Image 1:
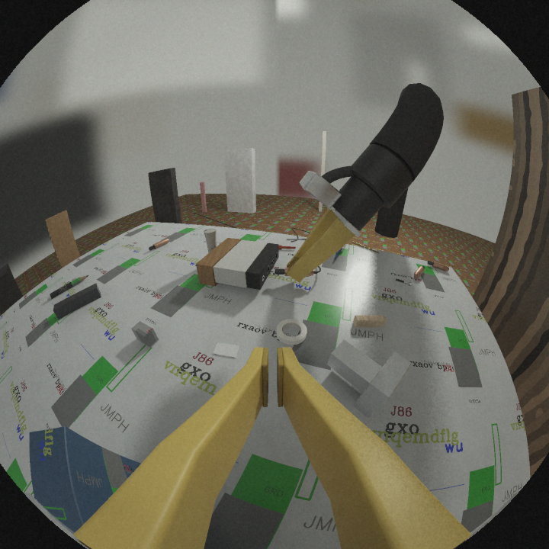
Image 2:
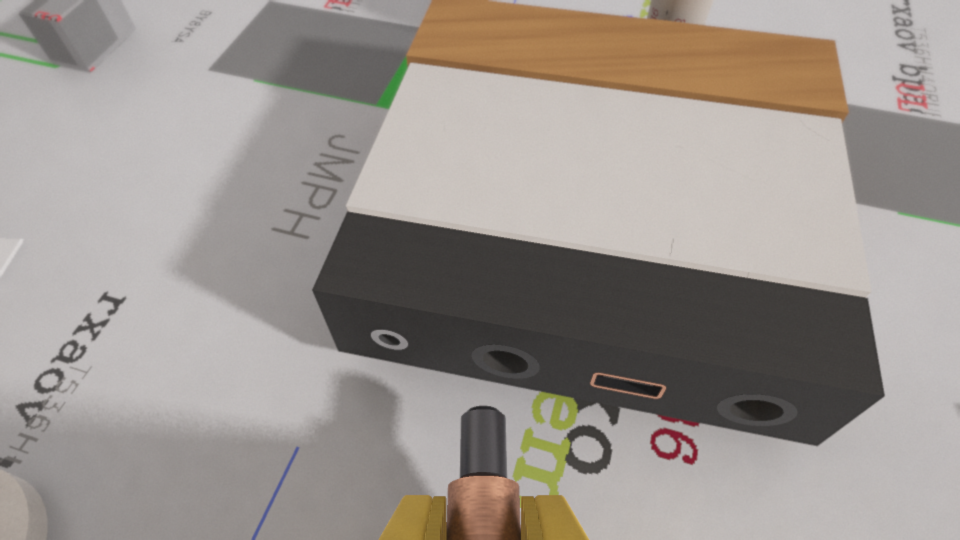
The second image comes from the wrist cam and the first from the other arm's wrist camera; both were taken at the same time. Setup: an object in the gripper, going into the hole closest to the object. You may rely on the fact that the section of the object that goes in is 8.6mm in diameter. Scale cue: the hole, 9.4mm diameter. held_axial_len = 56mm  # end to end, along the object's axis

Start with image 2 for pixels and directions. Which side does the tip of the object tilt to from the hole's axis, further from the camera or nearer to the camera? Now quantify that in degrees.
1.5° further
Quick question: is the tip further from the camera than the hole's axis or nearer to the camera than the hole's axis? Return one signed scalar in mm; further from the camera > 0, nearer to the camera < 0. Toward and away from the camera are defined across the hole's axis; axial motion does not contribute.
0.2
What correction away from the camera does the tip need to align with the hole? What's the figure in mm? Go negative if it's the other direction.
-0.2
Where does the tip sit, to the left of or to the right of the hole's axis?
left
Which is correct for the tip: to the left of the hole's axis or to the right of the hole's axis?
left
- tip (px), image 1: (275, 271)
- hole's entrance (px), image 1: (268, 269)
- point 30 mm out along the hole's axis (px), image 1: (288, 272)
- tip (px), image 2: (483, 411)
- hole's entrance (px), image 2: (505, 362)
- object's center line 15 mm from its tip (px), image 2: (483, 492)
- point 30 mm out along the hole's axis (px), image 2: (472, 515)
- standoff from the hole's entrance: 11.1 mm
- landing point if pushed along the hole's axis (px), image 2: (494, 360)
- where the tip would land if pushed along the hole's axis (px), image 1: (267, 270)
